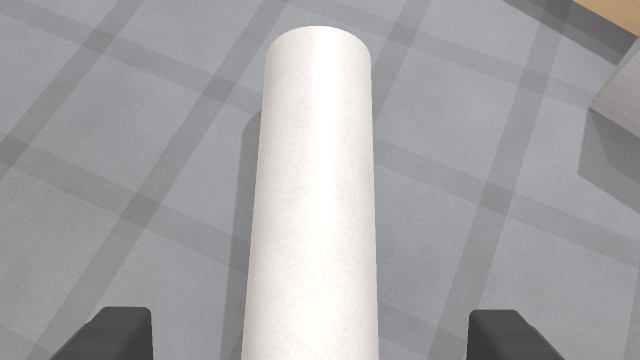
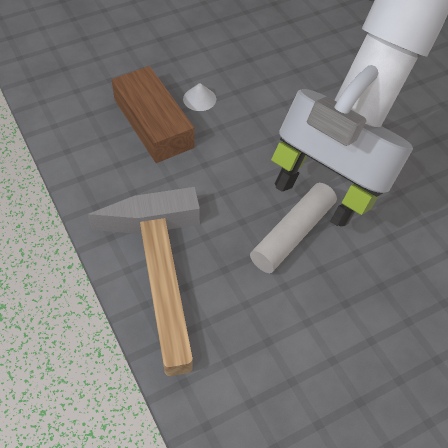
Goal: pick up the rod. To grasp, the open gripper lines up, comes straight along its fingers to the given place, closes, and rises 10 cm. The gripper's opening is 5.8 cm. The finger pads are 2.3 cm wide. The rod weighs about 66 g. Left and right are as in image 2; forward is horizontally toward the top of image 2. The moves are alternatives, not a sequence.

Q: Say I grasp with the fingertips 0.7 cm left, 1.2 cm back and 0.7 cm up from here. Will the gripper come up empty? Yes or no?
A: Yes

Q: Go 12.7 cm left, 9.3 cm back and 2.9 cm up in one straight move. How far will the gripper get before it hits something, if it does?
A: All the way

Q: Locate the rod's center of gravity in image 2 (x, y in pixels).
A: (294, 226)
